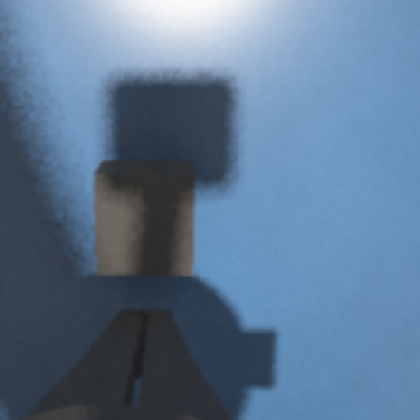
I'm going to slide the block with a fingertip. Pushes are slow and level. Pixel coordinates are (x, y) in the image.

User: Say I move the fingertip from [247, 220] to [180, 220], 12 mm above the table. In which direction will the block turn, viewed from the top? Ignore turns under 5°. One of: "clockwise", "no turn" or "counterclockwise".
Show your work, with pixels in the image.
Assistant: In the image, it goes mostly left.
The center of mass is at [146, 215]. Projected to the push's height, it's at [145, 219].
The push's line passes through the center of mass.
Pushing left, through the center of mass, slides it with almost no turn.
Answer: no turn
